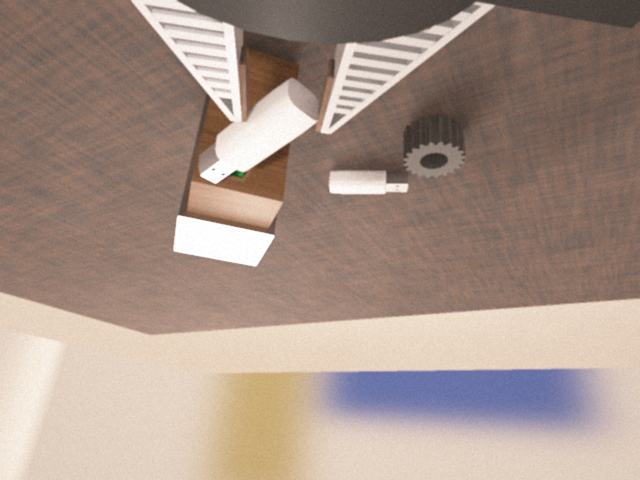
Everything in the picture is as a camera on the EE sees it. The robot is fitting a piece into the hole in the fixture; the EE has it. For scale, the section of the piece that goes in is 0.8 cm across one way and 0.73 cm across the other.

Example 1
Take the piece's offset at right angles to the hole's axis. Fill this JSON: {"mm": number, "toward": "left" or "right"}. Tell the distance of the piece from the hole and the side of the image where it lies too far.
{"mm": 7.7, "toward": "left"}

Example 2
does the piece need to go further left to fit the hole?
no

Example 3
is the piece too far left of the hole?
yes

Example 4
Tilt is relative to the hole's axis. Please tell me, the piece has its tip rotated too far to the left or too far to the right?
Too far to the left.

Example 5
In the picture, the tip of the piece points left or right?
left

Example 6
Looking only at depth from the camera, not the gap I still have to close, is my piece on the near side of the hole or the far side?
It's on the near side.

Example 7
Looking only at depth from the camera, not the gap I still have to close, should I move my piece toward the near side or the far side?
Toward the far side.

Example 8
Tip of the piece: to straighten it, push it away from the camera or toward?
Away

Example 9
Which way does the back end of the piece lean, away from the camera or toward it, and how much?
Away from the camera, 8 degrees.
